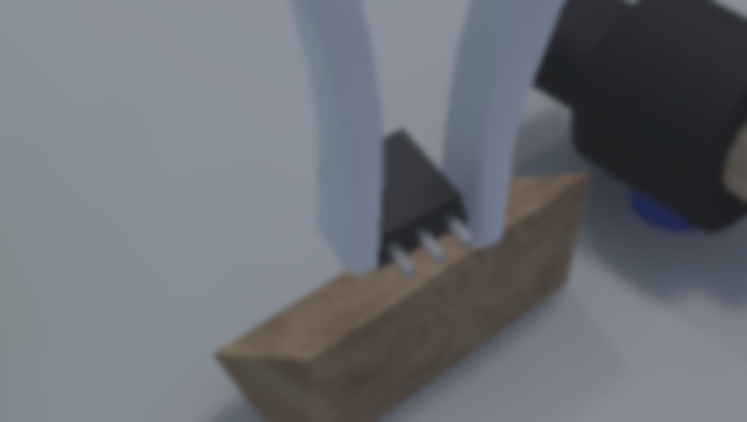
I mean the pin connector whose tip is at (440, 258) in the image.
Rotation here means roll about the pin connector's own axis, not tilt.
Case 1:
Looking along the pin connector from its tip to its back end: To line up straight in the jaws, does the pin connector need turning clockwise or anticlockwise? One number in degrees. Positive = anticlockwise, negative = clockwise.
-18
